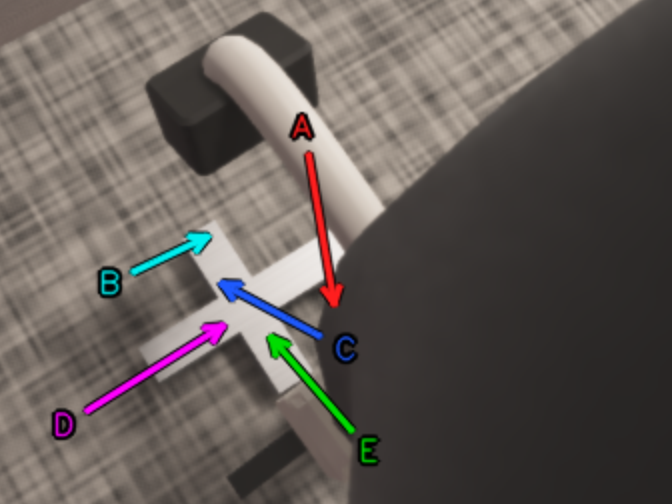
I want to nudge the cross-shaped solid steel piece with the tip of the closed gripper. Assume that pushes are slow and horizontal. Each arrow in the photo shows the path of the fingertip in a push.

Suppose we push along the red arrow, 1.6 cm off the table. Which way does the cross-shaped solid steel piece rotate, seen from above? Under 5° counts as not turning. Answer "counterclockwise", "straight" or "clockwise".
clockwise
